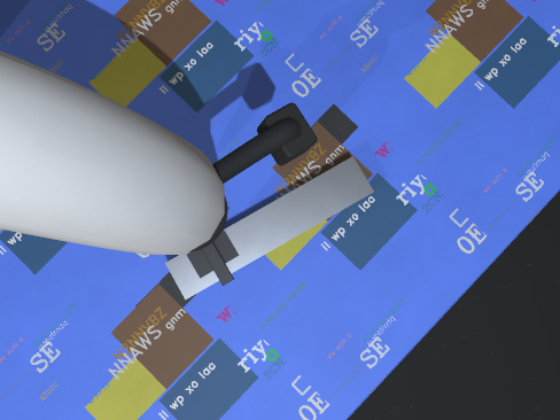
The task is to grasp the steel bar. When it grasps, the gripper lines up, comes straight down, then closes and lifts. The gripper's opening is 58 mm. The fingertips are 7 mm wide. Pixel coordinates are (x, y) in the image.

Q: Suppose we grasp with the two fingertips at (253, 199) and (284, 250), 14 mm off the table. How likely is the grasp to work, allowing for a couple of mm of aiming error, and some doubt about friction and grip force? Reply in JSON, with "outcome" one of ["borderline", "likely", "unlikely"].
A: {"outcome": "borderline"}
